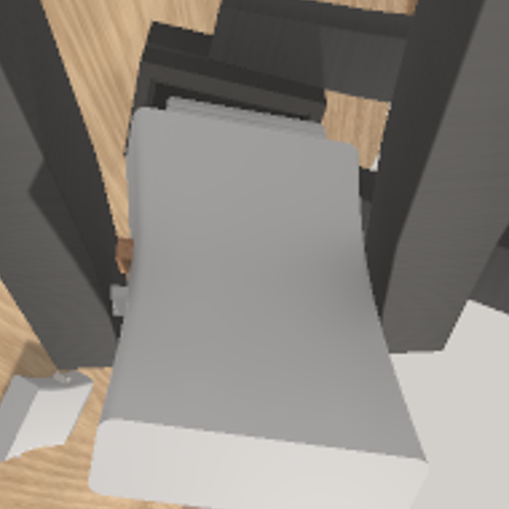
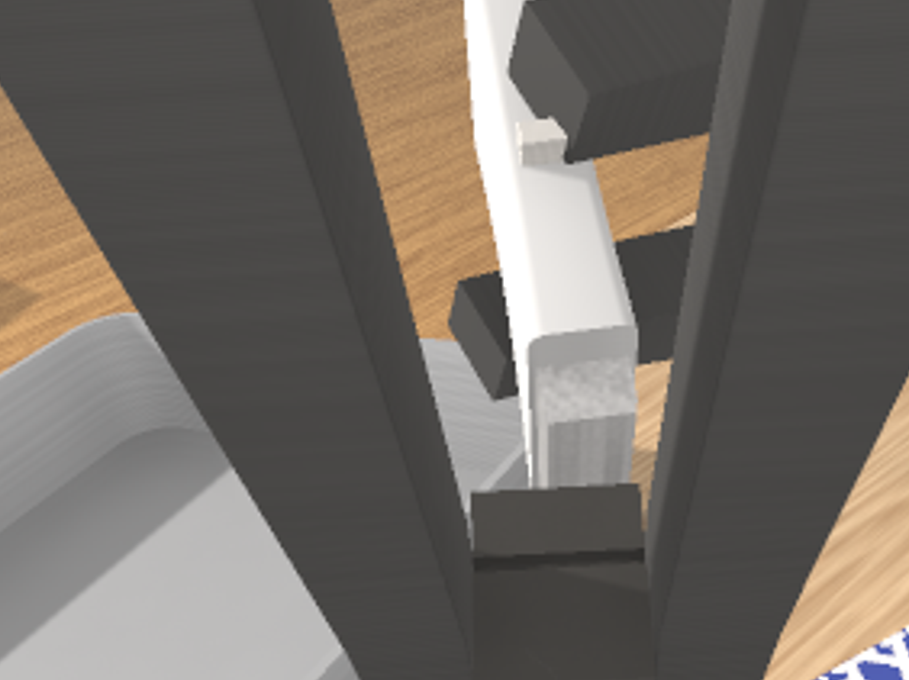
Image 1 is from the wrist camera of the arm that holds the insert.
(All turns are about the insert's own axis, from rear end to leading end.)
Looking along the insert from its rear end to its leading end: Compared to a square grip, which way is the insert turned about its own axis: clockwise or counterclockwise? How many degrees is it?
15° clockwise

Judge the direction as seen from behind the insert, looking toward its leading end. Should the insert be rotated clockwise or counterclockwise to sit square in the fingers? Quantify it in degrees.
15° counterclockwise

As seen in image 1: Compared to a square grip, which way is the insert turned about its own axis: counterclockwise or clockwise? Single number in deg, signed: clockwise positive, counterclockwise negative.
15

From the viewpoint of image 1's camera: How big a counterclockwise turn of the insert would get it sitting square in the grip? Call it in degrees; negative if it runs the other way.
15
